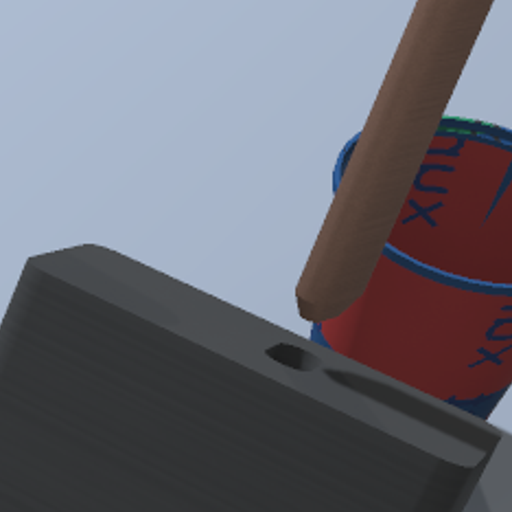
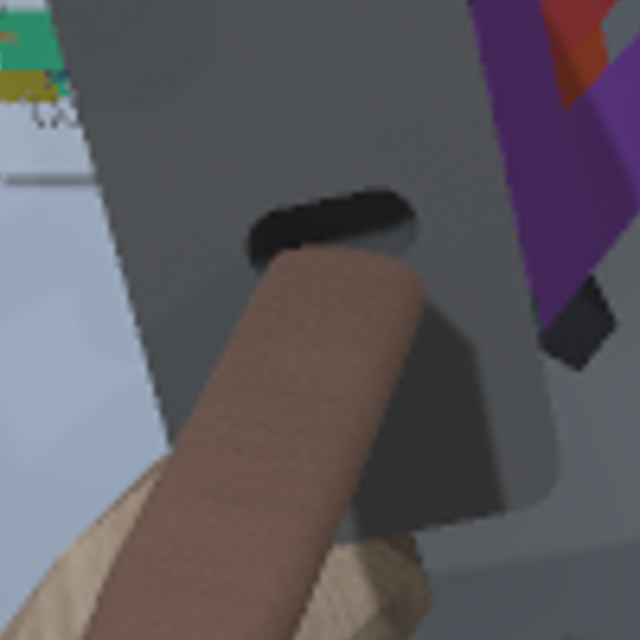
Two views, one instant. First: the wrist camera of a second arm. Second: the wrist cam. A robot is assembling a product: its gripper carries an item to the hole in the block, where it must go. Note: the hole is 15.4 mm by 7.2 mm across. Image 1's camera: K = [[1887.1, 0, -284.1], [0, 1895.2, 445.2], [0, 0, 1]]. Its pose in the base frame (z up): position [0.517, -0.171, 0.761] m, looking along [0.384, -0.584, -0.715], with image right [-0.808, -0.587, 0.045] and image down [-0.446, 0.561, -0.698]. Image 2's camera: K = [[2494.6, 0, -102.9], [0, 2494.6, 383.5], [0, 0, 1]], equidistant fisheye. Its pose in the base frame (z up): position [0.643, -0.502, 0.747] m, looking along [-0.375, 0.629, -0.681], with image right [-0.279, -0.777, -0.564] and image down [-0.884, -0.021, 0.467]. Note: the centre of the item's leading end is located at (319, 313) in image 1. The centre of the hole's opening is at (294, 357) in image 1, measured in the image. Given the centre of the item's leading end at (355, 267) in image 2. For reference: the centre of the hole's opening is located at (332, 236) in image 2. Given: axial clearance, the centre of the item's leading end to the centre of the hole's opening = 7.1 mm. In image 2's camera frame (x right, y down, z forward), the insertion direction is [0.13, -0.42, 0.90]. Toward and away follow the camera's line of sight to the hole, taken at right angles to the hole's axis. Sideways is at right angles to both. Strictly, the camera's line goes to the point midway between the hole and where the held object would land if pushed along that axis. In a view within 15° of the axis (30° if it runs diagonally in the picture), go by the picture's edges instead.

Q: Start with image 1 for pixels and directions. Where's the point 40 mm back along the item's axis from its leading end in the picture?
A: (427, 65)
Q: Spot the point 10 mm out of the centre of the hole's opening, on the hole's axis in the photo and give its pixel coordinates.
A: (323, 296)
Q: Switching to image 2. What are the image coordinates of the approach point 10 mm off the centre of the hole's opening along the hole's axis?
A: (335, 280)
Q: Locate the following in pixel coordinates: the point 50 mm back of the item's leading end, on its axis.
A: (214, 576)
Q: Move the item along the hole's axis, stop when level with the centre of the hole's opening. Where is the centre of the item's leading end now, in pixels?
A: (352, 236)
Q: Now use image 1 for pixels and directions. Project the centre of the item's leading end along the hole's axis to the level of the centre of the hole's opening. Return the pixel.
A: (299, 356)
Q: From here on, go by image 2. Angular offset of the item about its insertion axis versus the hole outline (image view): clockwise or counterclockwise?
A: clockwise
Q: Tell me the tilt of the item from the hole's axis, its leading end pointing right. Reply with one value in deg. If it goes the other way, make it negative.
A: 13
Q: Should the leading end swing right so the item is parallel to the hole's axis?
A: no
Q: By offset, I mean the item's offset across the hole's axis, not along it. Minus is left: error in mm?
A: 1.8 mm
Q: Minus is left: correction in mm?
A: -1.8 mm
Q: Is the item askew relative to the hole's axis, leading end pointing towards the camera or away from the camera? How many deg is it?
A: towards, 2°
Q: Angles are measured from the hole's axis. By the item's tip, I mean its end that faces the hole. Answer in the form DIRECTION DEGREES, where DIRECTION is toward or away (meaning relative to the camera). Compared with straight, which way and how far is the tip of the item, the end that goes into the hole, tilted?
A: toward 2
